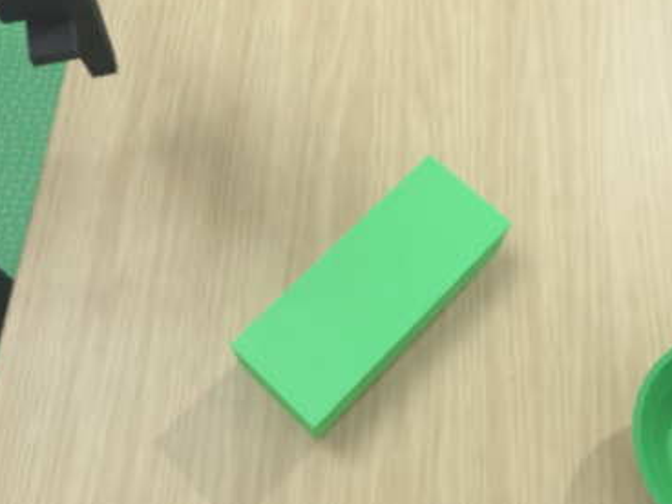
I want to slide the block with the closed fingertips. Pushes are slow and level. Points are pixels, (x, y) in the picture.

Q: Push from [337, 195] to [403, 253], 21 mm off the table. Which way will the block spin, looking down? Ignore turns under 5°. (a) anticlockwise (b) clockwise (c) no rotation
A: b
